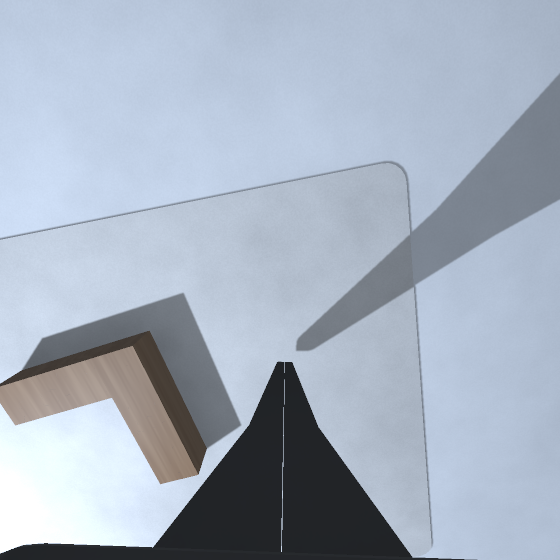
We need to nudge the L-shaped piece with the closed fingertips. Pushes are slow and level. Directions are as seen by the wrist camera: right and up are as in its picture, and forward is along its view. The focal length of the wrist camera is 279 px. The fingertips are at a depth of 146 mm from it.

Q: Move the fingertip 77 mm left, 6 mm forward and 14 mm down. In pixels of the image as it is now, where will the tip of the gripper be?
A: (142, 388)

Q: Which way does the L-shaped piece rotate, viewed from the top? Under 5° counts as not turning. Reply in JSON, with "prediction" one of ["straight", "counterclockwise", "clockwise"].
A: {"prediction": "straight"}
